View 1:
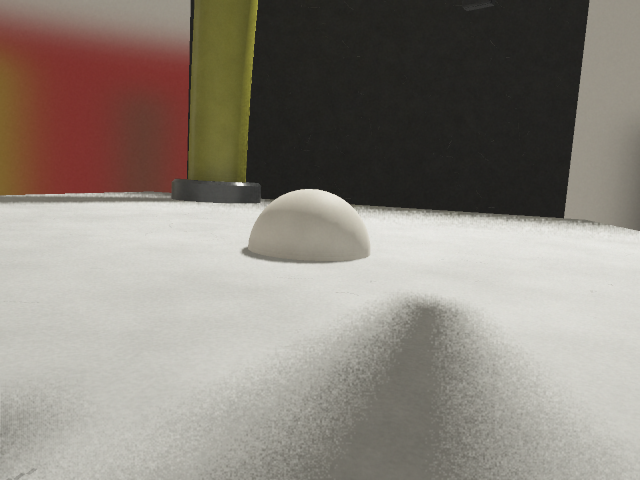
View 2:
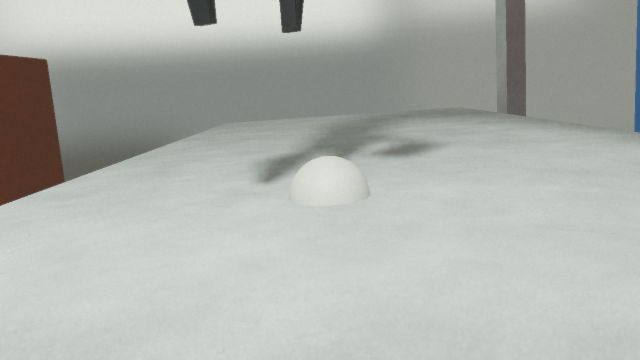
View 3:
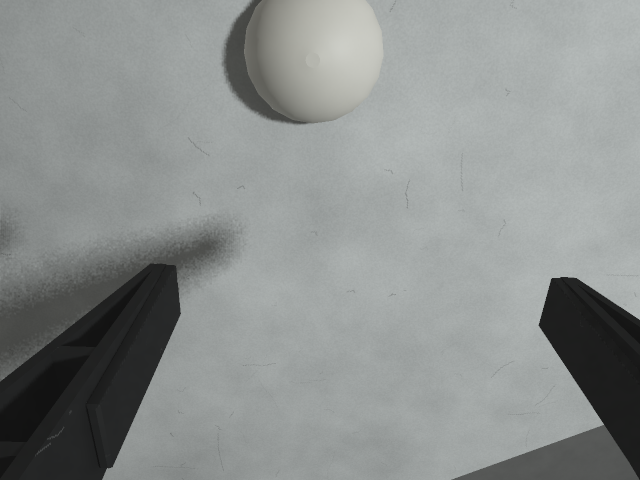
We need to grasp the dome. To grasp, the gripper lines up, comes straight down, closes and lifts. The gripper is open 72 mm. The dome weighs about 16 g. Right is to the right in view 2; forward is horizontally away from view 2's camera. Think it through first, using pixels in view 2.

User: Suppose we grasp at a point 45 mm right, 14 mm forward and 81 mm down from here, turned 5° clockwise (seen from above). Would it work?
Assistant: Open fingertips: (304, 171) and (370, 153)
Their height above the table: 17 mm
Way in: a finger hits the dome at (310, 168).
Answer: No.
